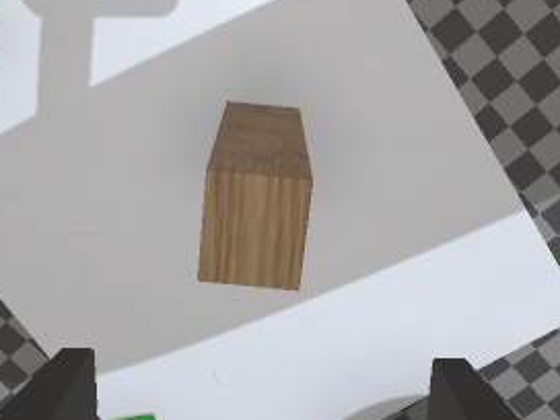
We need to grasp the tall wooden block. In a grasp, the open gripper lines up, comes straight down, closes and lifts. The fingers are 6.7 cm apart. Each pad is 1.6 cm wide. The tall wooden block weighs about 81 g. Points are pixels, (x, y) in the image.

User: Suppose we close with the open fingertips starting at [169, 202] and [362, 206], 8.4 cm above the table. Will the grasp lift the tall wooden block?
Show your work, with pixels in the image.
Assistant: Way in: clear.
The fingers overlap it by 2.4 cm from their tips.
Width at the pads: 3.4 cm
Once gripped, the pads press on it head-on.
Weight: about 81 g
Center of mass: [257, 180], 0.1 cm horizontally from the middle of where it's gripped
The pads can hold that.
Answer: Yes.
